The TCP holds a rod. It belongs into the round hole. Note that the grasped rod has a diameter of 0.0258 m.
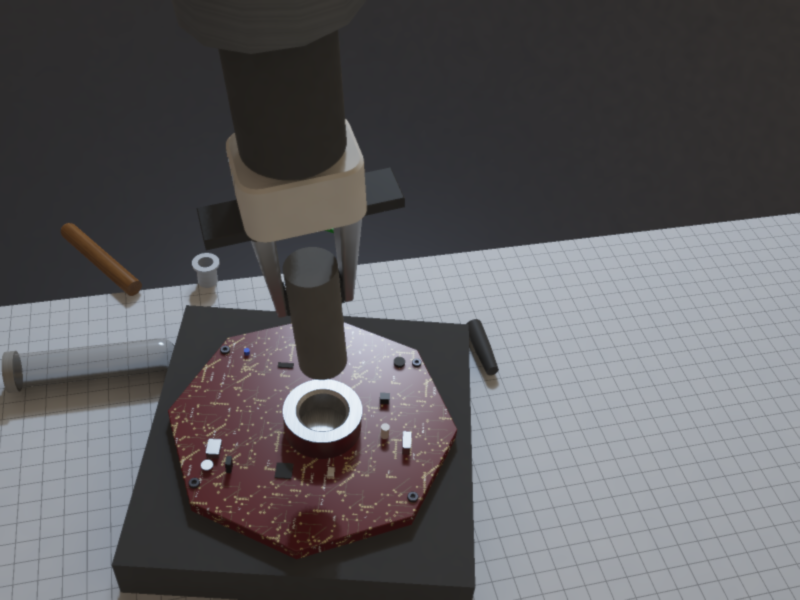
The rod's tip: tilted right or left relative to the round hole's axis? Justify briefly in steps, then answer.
Tip at (322,360)
50 mm back along its center line: (314,298)
If it were straight, that would be at (323,293)
The difference has a component of 8.6 px left
At about 2.07 px/mm, that's 8.6 / 2.07 = 4.2 mm
Its top leans asin(4.2 / 50) = 5° that way, so its tip points right
Final answer: right
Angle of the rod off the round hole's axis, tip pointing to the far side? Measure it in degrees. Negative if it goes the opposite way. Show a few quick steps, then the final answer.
If it were straight, the rod would be seen about 41° from end-on
It's seen about 37° from end-on
Its top leans 41 - 37 = 4° to the near side, so its tip points to the far side
Final answer: +4
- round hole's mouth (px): (322,409)
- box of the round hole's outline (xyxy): [298, 391, 346, 428]
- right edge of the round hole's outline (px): (346,409)
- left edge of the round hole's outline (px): (298,410)
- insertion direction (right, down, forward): [-0.06, 0.71, 0.70]
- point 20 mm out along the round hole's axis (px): (322,387)
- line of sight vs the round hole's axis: 38°
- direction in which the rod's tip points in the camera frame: [0.02, 0.66, 0.75]
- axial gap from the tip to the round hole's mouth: 42.4 mm
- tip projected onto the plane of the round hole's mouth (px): (322,410)
